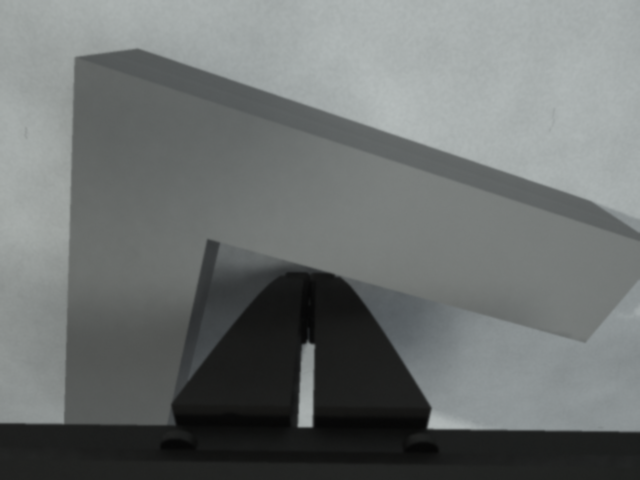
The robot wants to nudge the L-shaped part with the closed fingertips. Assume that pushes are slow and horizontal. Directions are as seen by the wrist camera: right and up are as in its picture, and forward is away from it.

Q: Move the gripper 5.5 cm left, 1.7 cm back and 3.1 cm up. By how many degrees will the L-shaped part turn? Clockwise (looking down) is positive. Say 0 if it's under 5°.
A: 0

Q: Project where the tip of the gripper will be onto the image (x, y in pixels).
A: [90, 166]

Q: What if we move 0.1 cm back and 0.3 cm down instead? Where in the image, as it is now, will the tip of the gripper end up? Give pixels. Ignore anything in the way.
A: [310, 294]

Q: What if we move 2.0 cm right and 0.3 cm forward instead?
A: [375, 282]

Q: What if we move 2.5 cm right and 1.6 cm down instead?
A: [396, 338]
